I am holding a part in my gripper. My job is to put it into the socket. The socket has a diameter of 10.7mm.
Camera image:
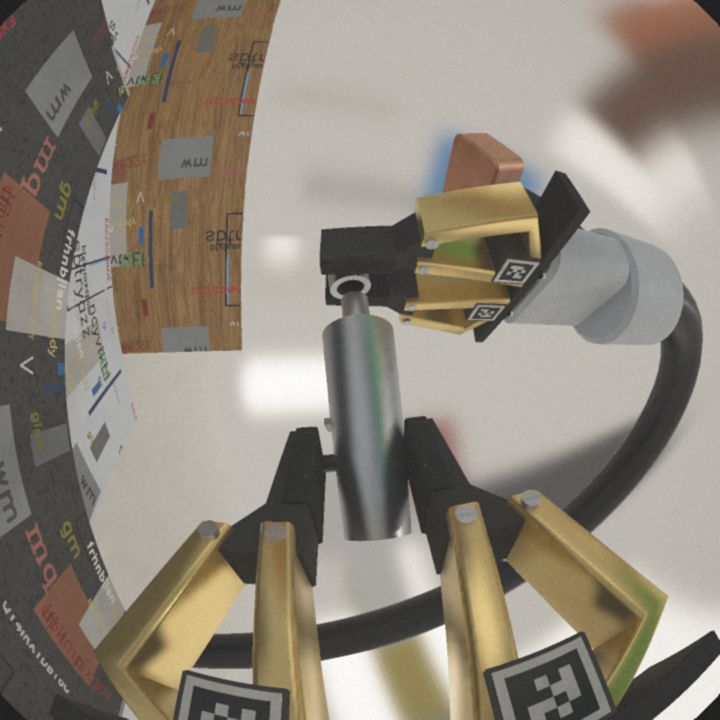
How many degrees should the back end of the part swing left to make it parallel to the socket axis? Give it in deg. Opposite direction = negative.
-4

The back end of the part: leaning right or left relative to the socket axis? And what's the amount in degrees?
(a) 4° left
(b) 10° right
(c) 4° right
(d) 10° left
a

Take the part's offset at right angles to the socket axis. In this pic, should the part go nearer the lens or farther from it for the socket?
Farther

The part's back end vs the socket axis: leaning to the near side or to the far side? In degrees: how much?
near side, 6°

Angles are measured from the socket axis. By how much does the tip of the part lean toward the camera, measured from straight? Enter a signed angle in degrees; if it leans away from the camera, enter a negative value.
-6°
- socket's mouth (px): [350, 288]
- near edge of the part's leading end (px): [353, 291]
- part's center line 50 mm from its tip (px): [367, 426]
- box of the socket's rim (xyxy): [337, 280, 363, 295]
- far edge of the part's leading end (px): [355, 306]
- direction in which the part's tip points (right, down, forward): [-0.09, -0.89, 0.44]
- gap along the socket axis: 8.5 mm
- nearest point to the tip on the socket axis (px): [353, 305]
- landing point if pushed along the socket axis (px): [350, 281]
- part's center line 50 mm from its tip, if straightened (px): [379, 427]
